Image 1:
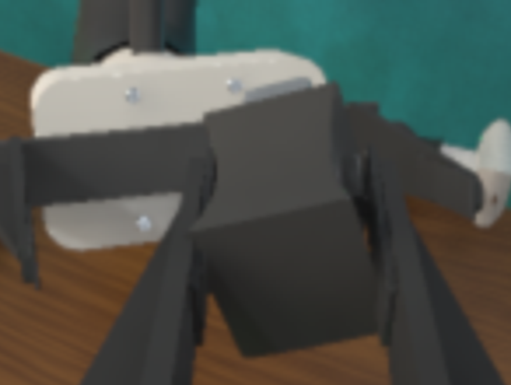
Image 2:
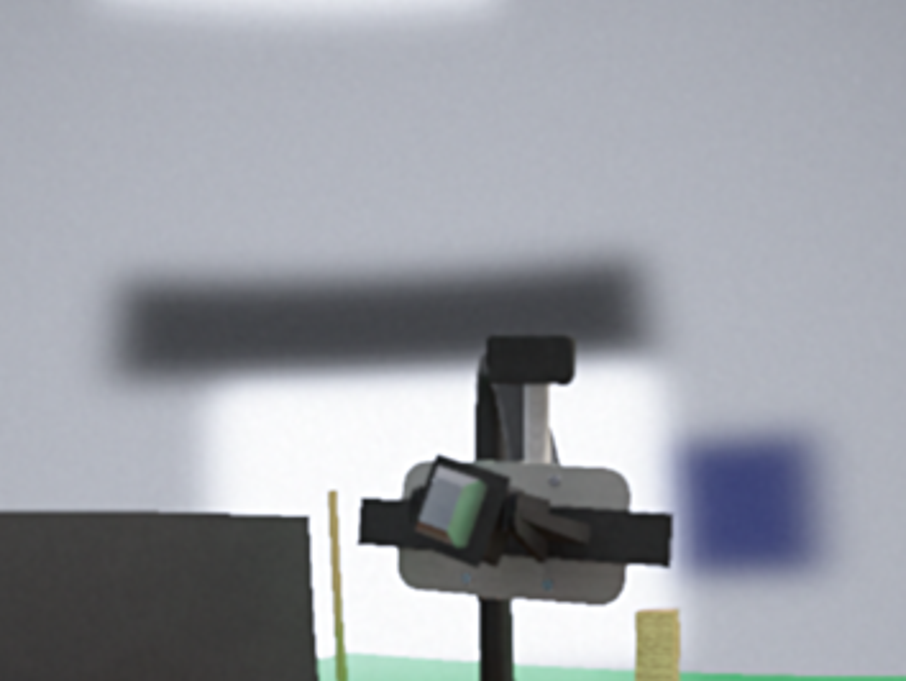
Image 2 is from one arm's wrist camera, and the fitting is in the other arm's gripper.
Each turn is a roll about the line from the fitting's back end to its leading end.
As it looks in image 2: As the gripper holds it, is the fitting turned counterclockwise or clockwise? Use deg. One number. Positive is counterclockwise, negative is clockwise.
-17

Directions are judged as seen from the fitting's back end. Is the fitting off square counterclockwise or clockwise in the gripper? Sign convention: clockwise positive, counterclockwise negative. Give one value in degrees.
-17

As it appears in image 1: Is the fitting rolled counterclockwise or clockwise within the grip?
Counterclockwise
